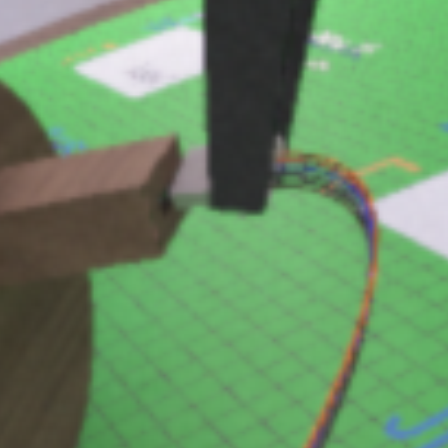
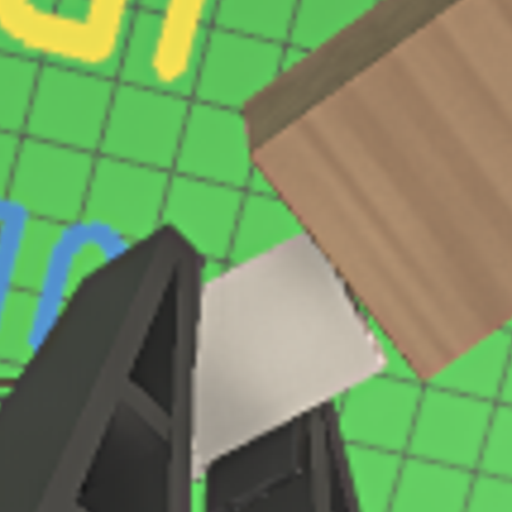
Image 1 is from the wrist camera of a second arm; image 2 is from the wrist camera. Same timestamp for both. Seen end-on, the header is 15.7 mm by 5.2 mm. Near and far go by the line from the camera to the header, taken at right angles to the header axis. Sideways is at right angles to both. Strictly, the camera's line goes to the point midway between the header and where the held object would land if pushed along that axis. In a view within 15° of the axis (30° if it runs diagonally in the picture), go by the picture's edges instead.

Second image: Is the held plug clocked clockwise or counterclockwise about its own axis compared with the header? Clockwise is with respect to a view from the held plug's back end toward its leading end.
Counterclockwise
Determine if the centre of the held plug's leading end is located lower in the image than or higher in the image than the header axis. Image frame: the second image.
Lower
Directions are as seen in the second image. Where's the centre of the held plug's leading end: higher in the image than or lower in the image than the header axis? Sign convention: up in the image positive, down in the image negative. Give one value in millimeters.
-6
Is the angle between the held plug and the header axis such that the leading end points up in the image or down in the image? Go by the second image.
Down
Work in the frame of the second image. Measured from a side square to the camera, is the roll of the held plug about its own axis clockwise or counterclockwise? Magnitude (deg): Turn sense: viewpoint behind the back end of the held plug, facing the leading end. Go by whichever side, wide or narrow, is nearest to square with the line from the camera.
Clockwise, 3 degrees
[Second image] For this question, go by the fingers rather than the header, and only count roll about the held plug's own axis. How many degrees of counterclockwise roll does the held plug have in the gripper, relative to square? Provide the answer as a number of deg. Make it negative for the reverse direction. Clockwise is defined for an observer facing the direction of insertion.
31
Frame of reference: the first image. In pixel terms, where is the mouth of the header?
(170, 193)
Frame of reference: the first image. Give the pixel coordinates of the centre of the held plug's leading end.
(181, 177)
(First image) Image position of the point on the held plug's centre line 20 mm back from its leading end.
(264, 171)
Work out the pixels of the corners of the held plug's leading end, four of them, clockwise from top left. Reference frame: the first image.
(188, 147), (194, 161), (175, 208), (168, 194)
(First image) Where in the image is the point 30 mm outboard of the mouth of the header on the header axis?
(302, 173)
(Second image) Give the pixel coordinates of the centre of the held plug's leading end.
(351, 293)
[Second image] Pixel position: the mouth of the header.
(326, 238)
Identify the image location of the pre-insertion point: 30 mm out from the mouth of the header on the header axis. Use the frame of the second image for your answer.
(84, 416)
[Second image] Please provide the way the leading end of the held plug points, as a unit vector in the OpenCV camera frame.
[0.88, -0.48, -0.03]
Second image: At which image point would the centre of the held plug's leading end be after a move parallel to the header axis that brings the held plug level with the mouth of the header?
(361, 286)
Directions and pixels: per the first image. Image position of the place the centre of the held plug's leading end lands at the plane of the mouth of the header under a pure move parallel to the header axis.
(176, 178)
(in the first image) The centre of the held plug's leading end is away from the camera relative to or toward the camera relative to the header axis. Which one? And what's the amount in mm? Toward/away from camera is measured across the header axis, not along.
Away, 5 mm
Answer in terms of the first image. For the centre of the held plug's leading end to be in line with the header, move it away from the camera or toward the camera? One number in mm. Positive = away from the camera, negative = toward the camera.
-5
